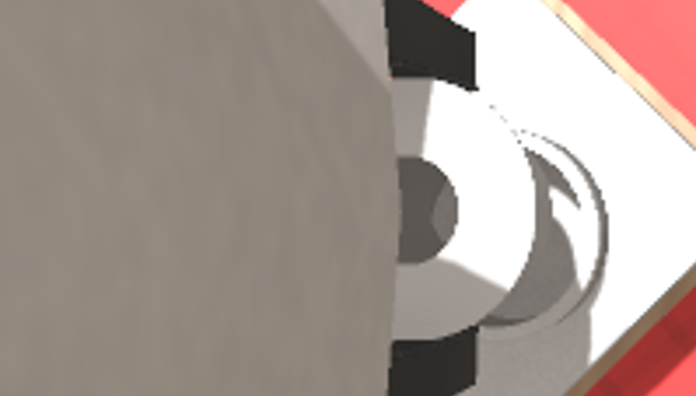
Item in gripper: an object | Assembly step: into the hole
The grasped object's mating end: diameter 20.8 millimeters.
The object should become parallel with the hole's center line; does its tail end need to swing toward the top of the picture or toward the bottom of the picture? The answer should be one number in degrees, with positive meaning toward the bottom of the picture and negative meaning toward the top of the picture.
0
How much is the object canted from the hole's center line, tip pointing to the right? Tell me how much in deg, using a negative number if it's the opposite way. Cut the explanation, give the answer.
0
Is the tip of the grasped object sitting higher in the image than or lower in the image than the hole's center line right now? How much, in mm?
3.4 mm higher
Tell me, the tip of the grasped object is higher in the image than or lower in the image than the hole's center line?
Higher
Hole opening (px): (493, 234)
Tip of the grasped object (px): (473, 210)
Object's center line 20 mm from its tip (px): (434, 210)
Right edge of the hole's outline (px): (585, 235)
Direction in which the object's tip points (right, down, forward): [0.25, -0.08, 0.96]
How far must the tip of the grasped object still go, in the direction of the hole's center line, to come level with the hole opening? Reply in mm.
Unclear when looking along the axis: about 1 to 20 mm. A look from the side would help.
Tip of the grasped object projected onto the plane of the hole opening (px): (490, 210)
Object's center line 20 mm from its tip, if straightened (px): (434, 210)
